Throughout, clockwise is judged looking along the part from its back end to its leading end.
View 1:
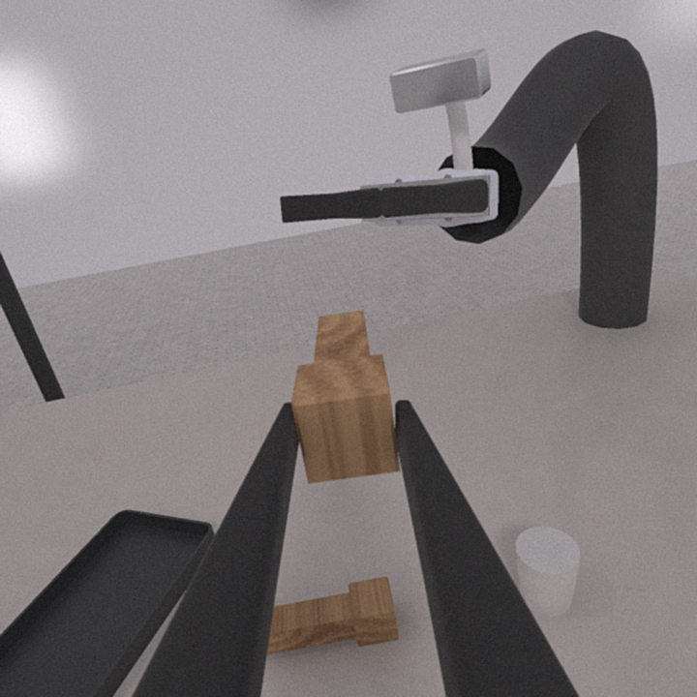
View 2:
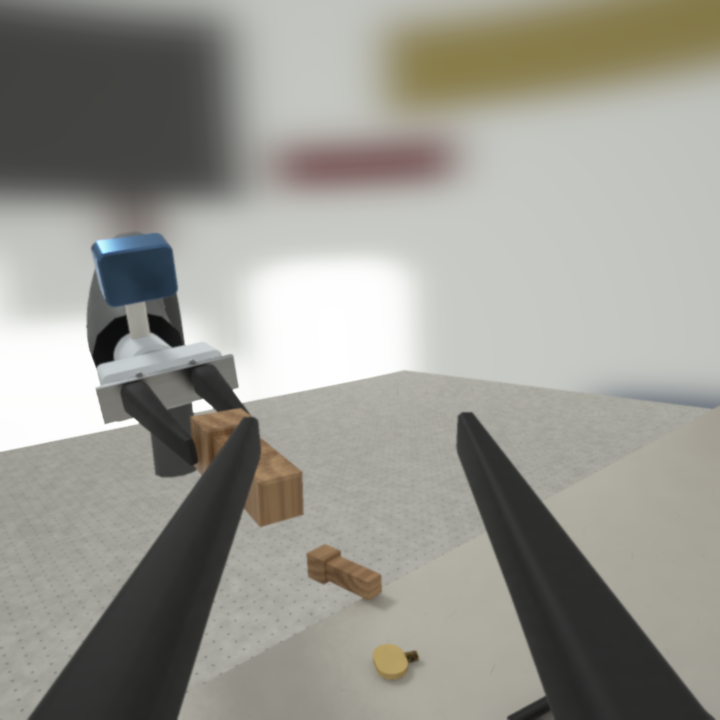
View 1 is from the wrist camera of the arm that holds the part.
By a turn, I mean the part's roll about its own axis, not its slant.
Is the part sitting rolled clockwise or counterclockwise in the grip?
counterclockwise
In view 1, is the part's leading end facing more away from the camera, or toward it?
away
